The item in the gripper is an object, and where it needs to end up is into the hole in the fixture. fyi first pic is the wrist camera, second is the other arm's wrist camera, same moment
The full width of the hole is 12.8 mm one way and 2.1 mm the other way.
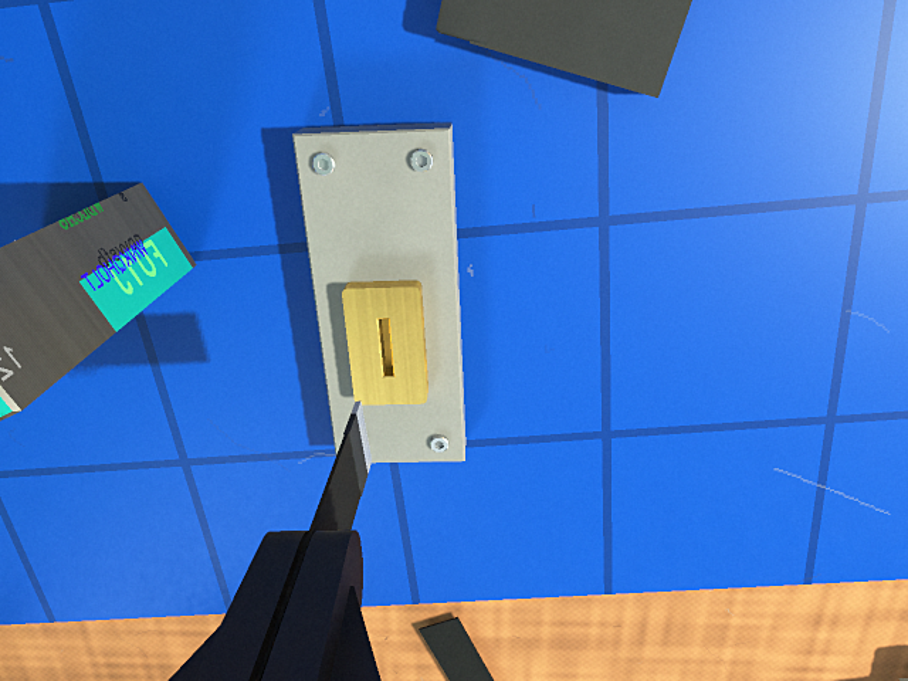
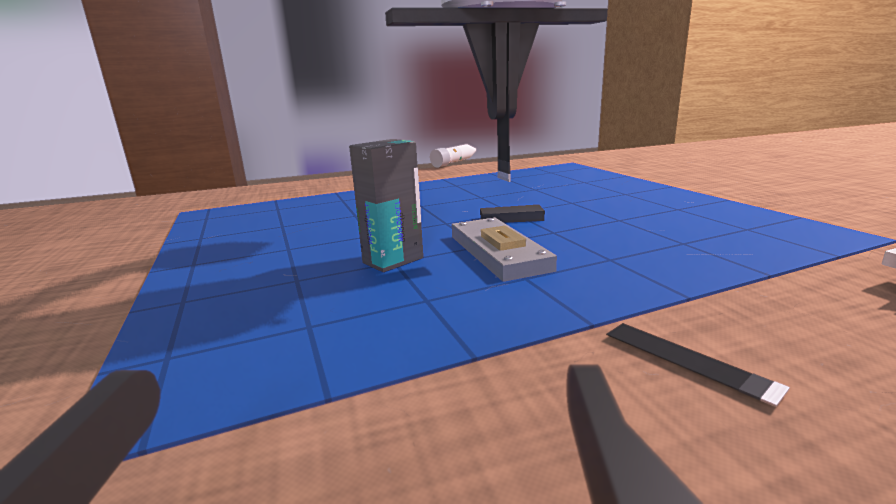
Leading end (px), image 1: [363, 431]
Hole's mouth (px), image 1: [385, 348]
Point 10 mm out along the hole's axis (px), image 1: [379, 370]
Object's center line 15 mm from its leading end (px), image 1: [346, 485]
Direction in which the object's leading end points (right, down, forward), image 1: [0.05, -0.42, 0.91]
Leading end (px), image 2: [503, 179]
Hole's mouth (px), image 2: [502, 233]
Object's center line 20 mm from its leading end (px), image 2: [503, 140]
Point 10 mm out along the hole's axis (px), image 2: [502, 216]
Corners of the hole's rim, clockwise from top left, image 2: [496, 230], [499, 230], [509, 237], [506, 237]
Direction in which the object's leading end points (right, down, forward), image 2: [0.05, 0.93, 0.35]
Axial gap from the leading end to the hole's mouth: 30.0 mm
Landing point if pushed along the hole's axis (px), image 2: [503, 234]
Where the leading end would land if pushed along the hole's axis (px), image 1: [386, 355]
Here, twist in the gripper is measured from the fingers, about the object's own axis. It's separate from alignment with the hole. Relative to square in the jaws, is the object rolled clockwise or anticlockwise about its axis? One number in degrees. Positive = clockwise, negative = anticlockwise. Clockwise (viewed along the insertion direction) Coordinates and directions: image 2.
-4
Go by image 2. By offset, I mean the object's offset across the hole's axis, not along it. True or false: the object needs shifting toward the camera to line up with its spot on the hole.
False
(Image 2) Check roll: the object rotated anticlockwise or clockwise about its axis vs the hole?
Anticlockwise
